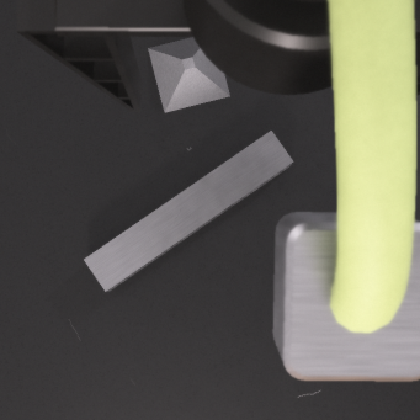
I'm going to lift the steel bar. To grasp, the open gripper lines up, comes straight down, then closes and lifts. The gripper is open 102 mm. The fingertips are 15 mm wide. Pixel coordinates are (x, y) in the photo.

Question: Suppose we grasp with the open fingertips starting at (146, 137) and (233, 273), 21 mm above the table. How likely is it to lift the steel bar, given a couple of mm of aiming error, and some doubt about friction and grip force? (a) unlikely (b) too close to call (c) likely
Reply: b
